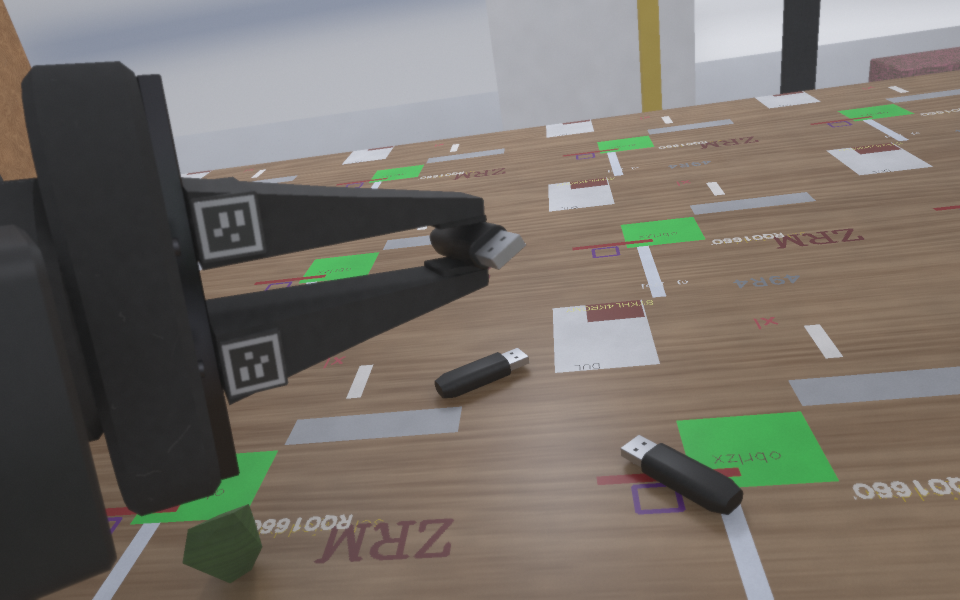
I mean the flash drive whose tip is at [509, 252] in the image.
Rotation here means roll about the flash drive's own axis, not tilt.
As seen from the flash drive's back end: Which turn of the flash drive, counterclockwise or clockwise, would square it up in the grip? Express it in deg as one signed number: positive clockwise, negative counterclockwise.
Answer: -30
